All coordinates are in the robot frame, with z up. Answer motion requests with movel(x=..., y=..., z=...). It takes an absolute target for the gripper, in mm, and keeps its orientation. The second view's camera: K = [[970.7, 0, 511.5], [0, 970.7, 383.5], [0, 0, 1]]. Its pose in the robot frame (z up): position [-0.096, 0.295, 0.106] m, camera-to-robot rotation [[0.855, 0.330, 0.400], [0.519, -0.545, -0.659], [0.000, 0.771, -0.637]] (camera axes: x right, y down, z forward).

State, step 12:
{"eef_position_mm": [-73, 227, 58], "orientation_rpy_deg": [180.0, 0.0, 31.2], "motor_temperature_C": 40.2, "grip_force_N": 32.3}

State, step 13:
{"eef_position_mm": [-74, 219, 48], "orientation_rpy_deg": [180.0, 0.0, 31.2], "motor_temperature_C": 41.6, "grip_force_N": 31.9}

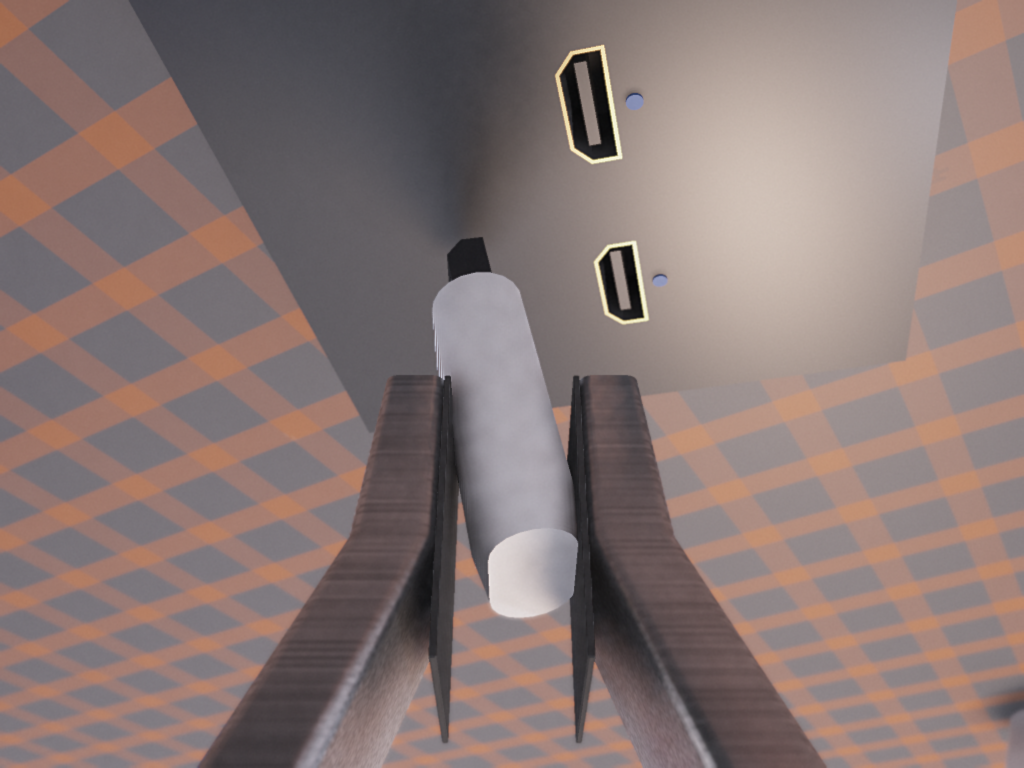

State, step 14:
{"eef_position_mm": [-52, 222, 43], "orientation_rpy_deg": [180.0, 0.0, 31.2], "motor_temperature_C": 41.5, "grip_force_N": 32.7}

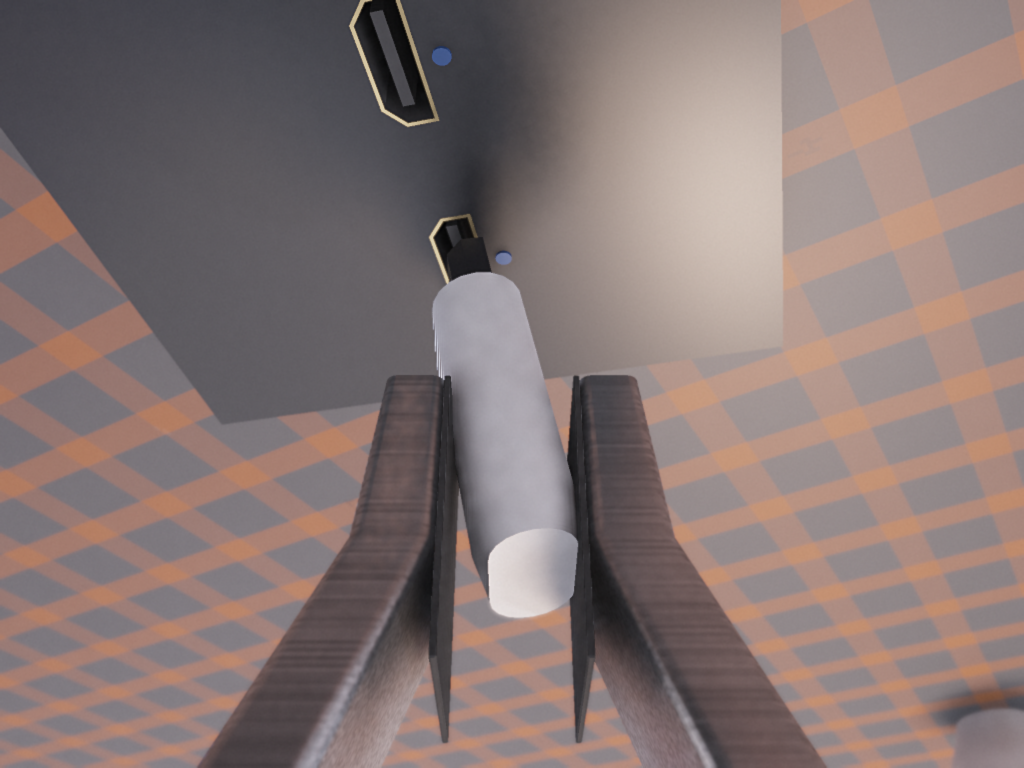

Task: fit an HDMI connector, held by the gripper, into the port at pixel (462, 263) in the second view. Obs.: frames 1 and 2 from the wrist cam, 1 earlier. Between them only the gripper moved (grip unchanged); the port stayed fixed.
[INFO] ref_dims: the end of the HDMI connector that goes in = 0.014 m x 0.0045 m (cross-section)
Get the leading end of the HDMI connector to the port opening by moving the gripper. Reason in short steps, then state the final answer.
Now at [-52, 222, 43]
Move by [-1, 1, -2]
x: -52 - 1 = -53
y: 222 + 1 = 223
z: 43 - 2 = 41
Answer: movel(x=-53, y=223, z=41)
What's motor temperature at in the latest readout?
41.5 C
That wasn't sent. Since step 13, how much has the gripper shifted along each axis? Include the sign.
[22, 3, -5]
